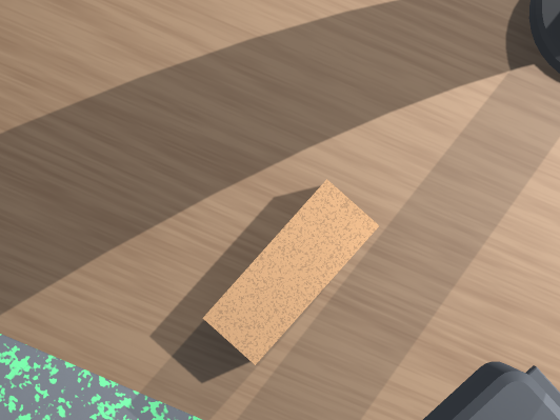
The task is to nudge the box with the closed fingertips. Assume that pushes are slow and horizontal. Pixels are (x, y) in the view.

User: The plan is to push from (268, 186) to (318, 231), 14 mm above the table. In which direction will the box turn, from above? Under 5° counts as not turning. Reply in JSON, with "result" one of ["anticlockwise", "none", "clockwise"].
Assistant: {"result": "clockwise"}
